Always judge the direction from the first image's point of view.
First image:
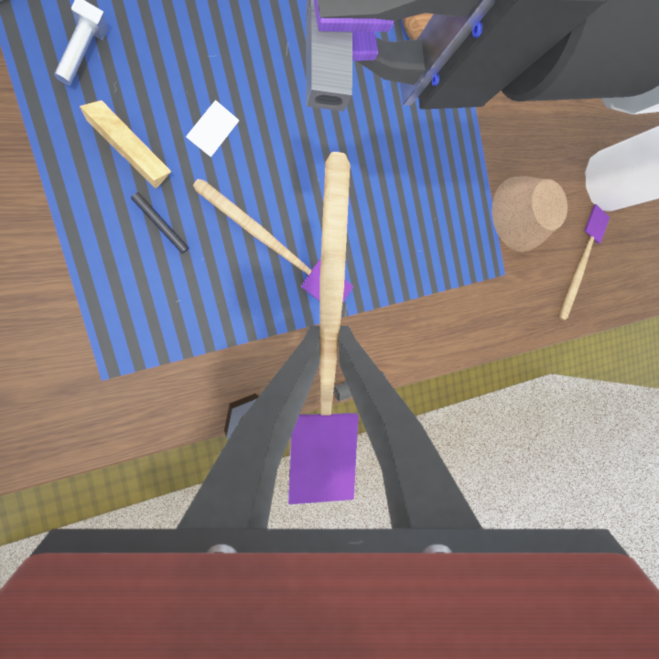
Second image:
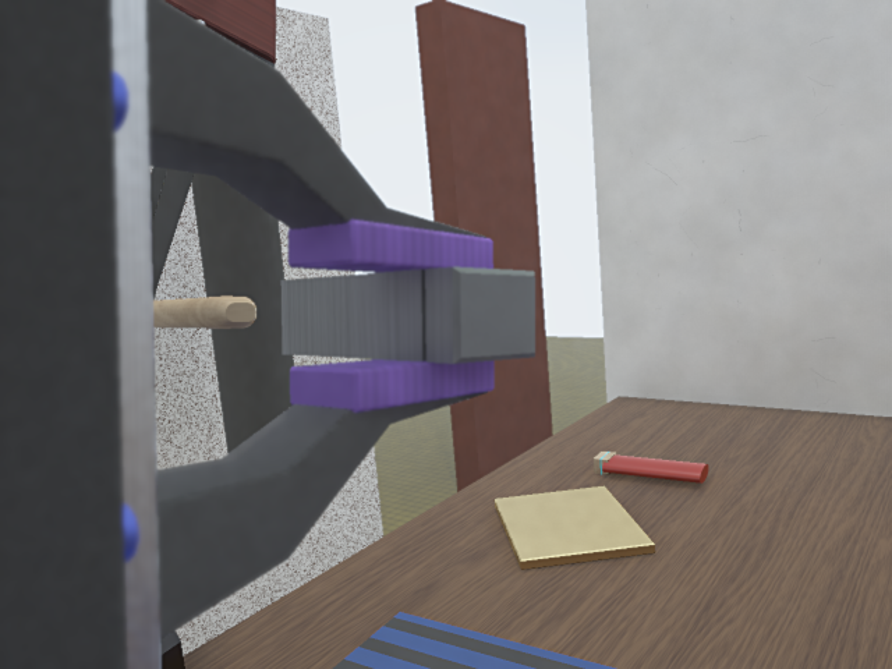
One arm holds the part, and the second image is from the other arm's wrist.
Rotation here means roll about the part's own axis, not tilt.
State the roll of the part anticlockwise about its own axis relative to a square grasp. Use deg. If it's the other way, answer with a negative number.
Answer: -13
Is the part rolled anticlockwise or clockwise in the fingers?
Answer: clockwise
